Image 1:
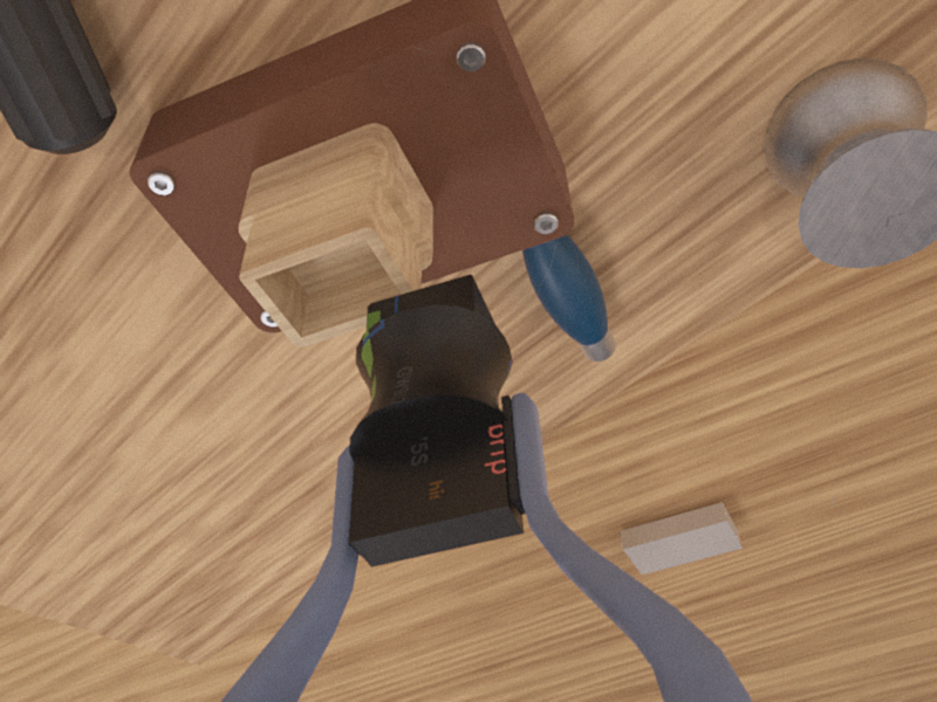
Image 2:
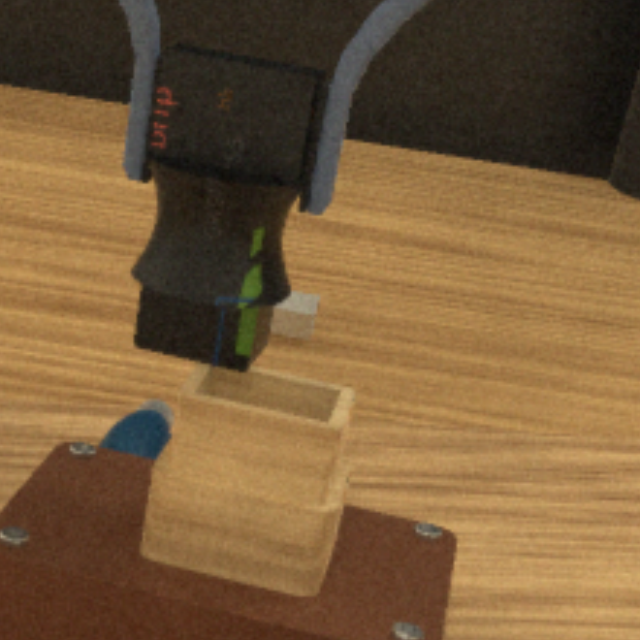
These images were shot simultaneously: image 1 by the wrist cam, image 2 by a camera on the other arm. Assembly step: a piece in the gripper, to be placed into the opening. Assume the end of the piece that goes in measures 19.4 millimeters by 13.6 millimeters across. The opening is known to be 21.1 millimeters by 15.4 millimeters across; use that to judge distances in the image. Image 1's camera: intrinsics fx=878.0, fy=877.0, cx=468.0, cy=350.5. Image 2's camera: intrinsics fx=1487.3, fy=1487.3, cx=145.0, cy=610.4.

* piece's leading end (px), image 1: (433, 313)
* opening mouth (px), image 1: (331, 291)
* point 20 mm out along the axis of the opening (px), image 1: (321, 377)
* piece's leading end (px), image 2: (200, 349)
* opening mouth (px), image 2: (269, 391)
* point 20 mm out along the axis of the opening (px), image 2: (293, 267)
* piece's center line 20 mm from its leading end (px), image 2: (219, 229)
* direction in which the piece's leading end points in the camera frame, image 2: [-0.13, 0.87, 0.48]
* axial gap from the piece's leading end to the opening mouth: 0.3 mm
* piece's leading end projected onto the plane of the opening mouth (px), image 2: (200, 350)
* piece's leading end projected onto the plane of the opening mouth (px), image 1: (433, 312)
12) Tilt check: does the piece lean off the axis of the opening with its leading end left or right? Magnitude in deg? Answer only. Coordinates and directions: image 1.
1° left
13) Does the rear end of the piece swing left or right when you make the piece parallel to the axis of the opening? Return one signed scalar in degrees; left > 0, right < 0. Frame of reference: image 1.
1
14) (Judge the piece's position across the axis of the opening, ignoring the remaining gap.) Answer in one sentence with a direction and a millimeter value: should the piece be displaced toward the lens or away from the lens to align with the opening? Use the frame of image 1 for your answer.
It should be displaced 3.6 mm toward the lens.
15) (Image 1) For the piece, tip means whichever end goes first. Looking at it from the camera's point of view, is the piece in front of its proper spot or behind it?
behind
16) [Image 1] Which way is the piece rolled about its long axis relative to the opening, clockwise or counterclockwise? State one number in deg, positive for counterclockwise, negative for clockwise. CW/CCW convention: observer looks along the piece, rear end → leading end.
-3
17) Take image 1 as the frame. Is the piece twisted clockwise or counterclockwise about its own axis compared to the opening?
clockwise
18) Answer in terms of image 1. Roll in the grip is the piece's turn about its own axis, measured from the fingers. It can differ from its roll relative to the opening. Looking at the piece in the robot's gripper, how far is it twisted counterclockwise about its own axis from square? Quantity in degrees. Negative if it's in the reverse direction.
-4
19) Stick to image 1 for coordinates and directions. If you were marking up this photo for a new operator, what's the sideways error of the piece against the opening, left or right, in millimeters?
Right, 17.9 mm
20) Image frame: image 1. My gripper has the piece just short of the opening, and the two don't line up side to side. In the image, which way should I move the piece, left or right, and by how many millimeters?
Left, 17.9 mm
